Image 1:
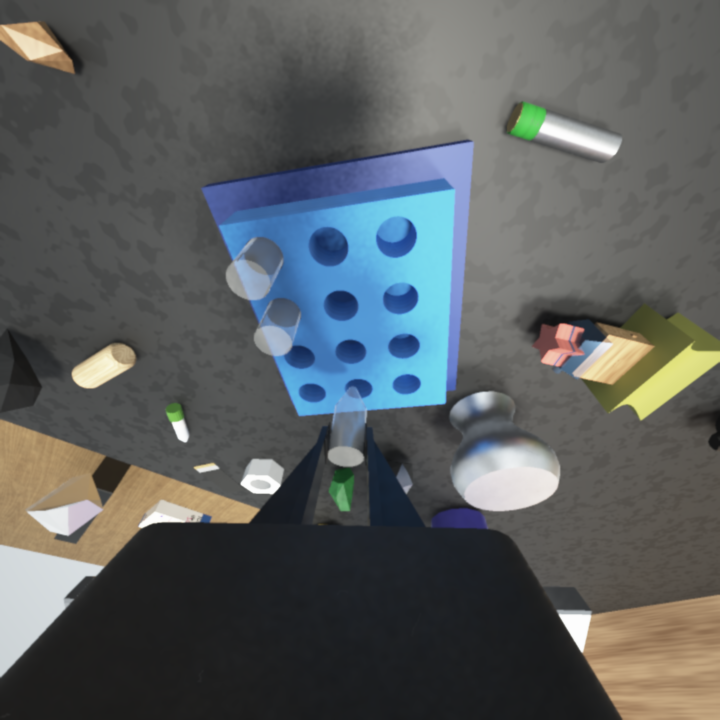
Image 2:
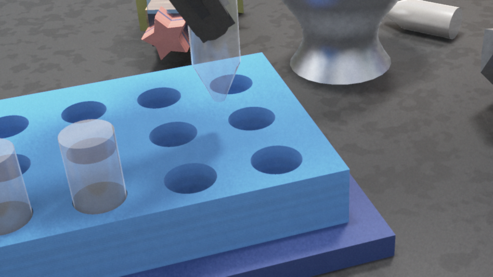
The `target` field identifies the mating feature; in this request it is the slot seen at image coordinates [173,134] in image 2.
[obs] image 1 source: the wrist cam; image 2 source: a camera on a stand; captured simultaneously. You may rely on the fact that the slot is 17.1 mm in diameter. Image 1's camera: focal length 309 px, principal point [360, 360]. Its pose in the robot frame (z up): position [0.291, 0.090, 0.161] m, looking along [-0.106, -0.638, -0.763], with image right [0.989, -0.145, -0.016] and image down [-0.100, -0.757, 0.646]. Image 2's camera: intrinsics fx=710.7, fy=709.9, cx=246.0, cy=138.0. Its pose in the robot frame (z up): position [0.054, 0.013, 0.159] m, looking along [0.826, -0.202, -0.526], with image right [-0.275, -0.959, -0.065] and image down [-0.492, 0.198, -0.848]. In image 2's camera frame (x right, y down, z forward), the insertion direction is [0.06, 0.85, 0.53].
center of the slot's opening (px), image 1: [350, 352]
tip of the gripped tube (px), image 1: [352, 389]
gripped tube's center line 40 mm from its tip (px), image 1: [346, 452]
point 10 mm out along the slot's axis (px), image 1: [350, 364]
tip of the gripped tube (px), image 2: [219, 99]
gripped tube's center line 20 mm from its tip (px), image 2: [215, 47]
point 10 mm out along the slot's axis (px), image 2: [169, 109]
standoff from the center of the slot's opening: 10.9 mm
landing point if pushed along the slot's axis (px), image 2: [221, 126]
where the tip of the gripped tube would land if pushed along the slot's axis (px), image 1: [353, 375]

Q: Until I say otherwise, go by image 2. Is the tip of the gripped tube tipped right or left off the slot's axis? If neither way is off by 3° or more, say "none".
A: none

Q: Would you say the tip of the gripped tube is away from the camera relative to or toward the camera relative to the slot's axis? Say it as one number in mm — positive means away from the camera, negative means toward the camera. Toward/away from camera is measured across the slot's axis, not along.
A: 1.5

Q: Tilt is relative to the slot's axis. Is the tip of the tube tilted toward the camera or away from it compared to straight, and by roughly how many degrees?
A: Away from the camera, 3°

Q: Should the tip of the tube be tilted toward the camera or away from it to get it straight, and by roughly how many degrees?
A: Toward the camera, 3°
